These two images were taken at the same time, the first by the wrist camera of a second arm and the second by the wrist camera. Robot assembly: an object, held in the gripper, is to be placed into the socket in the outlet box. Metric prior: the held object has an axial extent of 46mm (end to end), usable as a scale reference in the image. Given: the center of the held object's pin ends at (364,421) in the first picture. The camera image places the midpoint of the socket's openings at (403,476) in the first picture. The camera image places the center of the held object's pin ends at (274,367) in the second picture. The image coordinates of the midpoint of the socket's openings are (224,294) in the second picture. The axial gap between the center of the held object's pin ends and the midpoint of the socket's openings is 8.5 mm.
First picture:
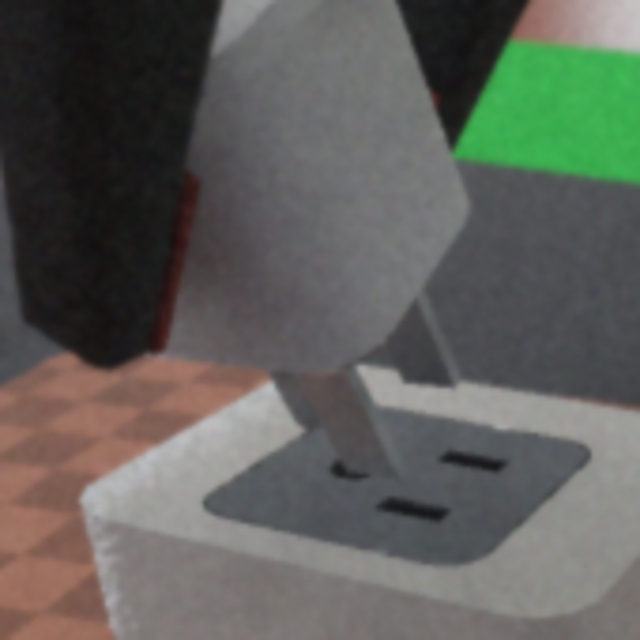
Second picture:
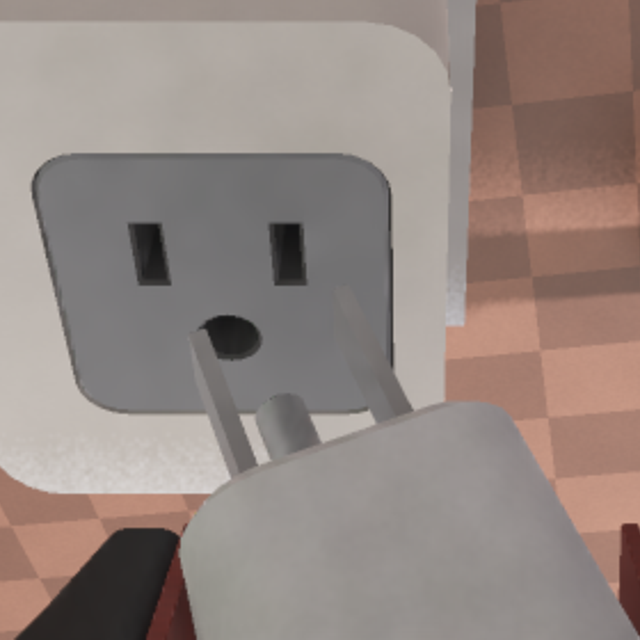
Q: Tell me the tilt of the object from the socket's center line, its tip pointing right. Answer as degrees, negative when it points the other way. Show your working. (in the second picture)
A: Tip at (274,367)
20 mm back along its center line: (356,559)
If it were straight, that would be at (250,568)
The difference has a component of 104.0 px right
At about 13.02 px/mm, that's 104.0 / 13.02 = 8.0 mm
Its rear end leans asin(8.0 / 20) = 24° that way, so its tip points left
Final answer: -24
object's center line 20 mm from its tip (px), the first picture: (283,265)
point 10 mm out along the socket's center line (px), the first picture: (395,390)
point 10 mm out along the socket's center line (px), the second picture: (210,376)
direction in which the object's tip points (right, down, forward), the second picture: [-0.39, -0.59, 0.71]
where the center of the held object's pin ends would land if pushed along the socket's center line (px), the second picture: (282,297)
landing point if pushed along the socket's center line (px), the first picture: (372,496)
